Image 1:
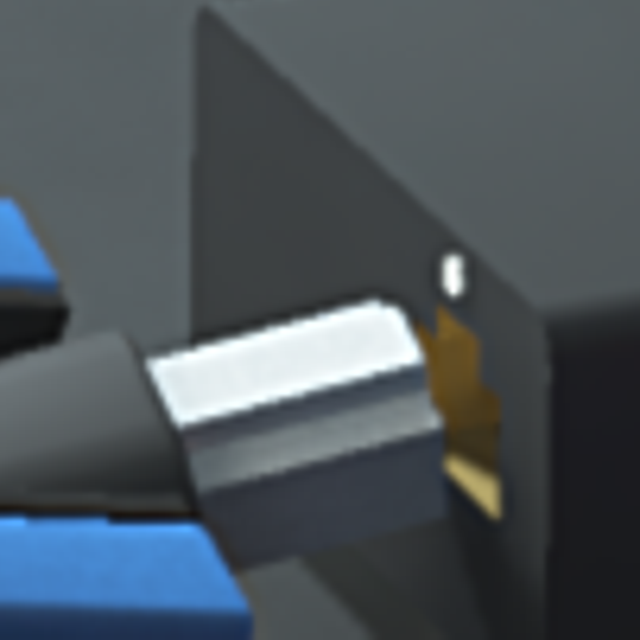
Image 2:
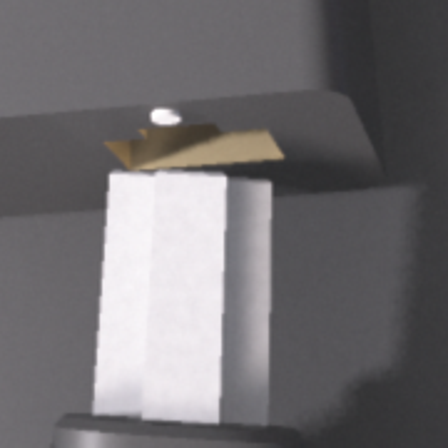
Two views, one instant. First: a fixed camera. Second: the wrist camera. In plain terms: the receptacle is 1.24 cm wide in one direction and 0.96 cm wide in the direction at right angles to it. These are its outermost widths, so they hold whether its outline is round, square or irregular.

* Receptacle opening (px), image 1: (456, 418)
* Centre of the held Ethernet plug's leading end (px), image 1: (417, 407)
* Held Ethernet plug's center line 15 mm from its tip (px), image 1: (164, 475)
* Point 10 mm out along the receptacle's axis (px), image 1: (292, 446)
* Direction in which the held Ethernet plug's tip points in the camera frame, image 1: [0.92, -0.20, 0.34]
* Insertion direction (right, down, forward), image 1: [0.88, -0.09, 0.47]
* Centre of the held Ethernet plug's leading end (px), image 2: (190, 179)
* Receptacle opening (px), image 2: (195, 150)
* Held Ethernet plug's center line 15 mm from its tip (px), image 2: (179, 421)
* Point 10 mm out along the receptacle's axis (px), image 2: (197, 299)
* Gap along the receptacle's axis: 2.4 mm
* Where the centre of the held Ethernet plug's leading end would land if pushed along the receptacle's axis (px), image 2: (189, 146)
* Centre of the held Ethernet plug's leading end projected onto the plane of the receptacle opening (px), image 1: (455, 400)

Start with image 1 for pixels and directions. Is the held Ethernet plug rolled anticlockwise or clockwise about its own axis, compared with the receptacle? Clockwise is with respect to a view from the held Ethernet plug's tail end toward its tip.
Clockwise

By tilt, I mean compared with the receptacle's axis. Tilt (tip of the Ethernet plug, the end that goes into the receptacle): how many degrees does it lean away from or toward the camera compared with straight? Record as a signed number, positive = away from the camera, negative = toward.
-9°

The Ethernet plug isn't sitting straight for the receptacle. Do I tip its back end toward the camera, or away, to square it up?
Toward

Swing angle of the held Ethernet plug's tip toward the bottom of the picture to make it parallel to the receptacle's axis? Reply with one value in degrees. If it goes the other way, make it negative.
5

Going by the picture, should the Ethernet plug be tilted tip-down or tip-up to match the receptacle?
tip-down

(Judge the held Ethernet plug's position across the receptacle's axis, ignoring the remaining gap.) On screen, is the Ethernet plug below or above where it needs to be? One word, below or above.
above
